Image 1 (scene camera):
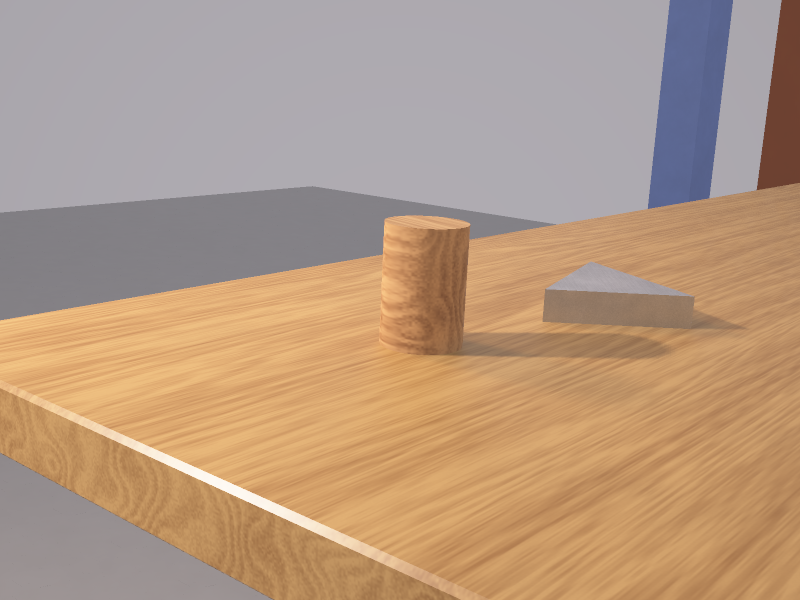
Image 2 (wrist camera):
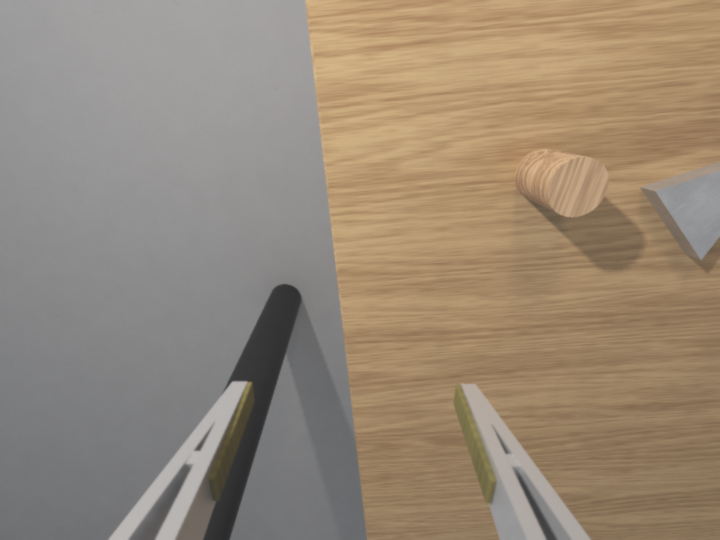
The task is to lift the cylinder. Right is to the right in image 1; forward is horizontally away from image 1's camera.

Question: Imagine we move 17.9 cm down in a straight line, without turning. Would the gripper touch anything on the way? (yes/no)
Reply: no
